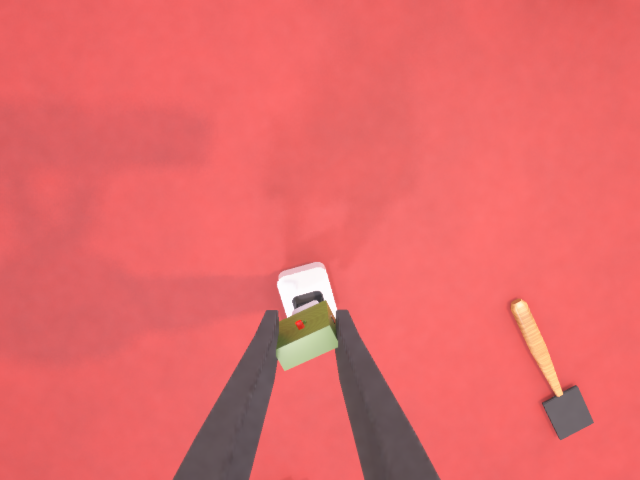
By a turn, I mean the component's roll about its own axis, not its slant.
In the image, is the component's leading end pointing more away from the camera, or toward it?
away
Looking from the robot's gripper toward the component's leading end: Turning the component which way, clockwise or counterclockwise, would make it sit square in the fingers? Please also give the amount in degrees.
clockwise, 26.0 degrees
